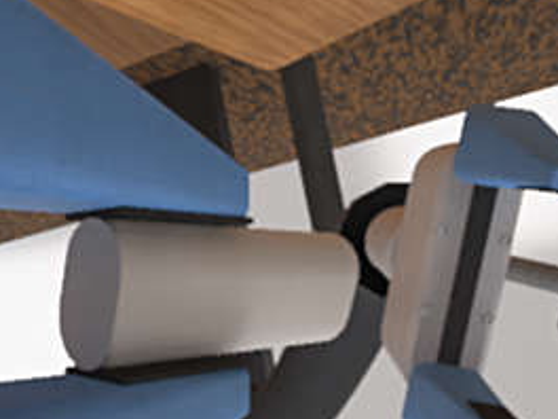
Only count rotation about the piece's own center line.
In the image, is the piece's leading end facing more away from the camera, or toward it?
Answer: away
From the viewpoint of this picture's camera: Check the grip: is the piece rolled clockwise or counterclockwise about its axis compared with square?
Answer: clockwise
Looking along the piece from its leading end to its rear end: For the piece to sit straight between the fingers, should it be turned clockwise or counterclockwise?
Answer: clockwise
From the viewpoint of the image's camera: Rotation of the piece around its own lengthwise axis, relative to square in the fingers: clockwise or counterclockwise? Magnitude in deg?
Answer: 16° clockwise
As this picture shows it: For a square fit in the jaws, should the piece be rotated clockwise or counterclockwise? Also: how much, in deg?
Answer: 16° counterclockwise
